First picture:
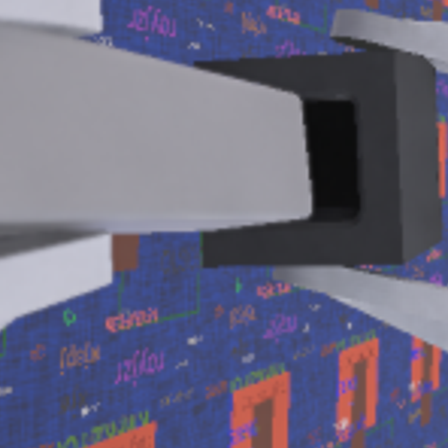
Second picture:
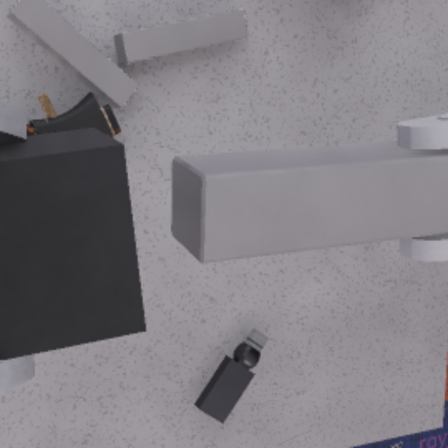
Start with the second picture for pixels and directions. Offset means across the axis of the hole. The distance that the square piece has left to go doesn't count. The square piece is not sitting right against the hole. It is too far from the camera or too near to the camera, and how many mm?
Too far from the camera, by 2 mm.
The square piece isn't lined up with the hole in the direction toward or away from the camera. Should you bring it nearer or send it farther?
Nearer
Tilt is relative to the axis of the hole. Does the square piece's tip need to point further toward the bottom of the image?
Yes
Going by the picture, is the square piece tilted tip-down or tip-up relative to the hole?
tip-up
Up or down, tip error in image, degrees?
Up 3.6°
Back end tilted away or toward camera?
away
